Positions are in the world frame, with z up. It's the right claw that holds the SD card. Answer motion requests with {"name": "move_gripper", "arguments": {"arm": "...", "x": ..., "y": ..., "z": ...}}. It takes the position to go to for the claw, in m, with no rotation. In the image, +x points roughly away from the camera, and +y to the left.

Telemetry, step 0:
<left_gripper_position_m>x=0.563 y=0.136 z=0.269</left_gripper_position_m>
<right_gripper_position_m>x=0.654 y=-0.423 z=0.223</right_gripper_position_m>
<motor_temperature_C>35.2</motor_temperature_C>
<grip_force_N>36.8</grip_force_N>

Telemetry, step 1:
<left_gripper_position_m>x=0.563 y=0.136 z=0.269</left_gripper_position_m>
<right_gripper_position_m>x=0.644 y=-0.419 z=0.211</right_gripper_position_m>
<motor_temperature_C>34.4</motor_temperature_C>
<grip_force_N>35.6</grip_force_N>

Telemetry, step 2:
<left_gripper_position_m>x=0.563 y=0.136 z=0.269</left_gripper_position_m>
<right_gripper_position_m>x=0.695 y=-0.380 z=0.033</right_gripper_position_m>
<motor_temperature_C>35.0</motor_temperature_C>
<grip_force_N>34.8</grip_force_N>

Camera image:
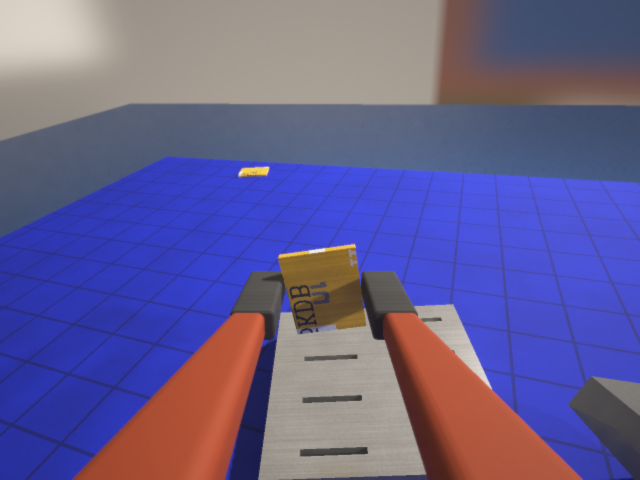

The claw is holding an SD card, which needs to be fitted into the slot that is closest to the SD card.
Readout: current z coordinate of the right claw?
0.033 m

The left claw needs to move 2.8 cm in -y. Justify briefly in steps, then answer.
Now at x=0.563 y=0.136 z=0.269
Move by x=0.000 y=-0.028 z=0.000
x: 0.563 + 0.000 = 0.563
y: 0.136 - 0.028 = 0.108
z: 0.269 + 0.000 = 0.269
So: {"name": "move_gripper", "arguments": {"arm": "left", "x": 0.563, "y": 0.108, "z": 0.269}}

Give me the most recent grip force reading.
34.8 N

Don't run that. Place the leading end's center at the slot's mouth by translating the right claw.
{"name": "move_gripper", "arguments": {"arm": "right", "x": 0.699, "y": -0.378, "z": -0.009}}
